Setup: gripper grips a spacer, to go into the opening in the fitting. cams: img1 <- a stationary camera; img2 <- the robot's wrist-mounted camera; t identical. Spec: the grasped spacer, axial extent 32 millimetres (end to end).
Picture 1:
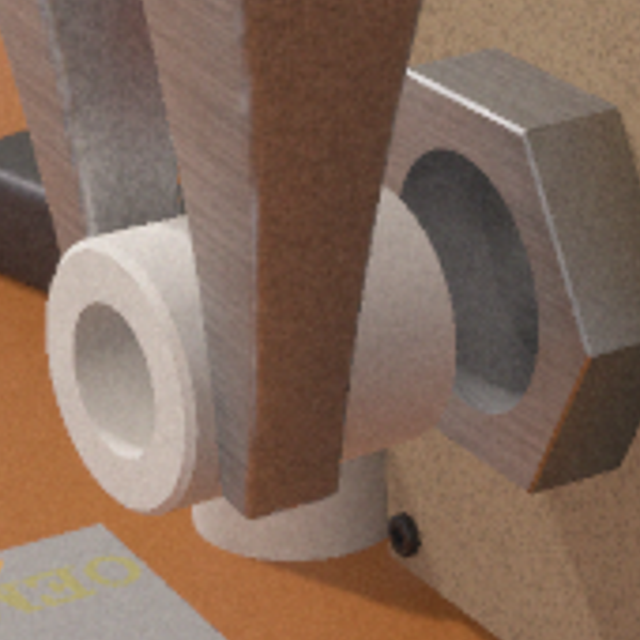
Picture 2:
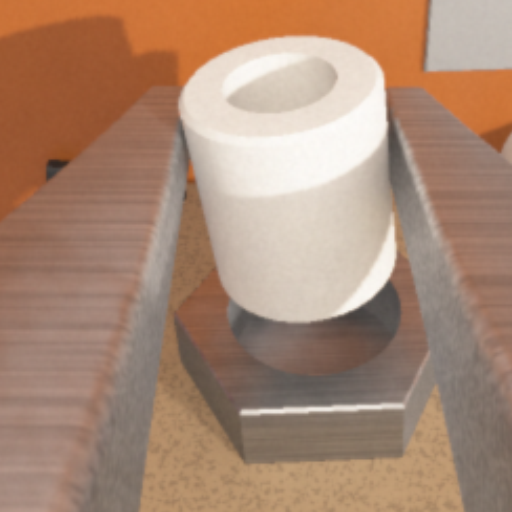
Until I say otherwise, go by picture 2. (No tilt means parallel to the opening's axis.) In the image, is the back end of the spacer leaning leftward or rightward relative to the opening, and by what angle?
Leftward, 4.9°
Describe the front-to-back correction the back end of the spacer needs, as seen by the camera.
Leaning away from the camera
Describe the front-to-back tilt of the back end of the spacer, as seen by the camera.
Leaning toward the camera
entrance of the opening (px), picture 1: [465, 282]
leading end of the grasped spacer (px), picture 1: [375, 309]
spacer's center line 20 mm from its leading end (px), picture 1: [213, 353]
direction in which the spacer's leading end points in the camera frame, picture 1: [0.83, -0.25, 0.50]
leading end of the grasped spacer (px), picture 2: [305, 253]
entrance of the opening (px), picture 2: [313, 305]
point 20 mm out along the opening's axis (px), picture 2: [310, 209]
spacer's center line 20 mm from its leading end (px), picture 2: [290, 150]
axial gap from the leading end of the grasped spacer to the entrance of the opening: 11.5 mm
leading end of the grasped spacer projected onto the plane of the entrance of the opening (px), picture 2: [307, 306]
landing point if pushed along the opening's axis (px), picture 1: [470, 284]
